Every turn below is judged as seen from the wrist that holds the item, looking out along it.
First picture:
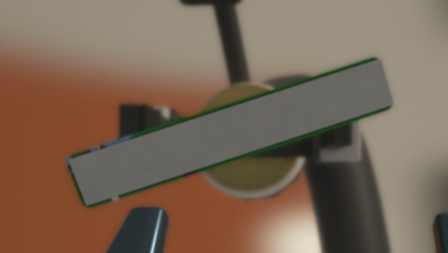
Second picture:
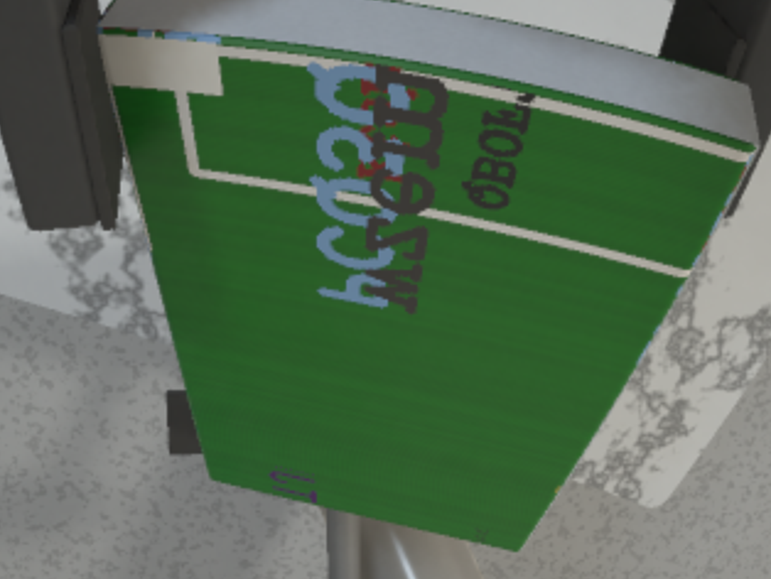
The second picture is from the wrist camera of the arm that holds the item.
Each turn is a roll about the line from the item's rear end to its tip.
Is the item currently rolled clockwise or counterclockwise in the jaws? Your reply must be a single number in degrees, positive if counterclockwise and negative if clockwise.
-19
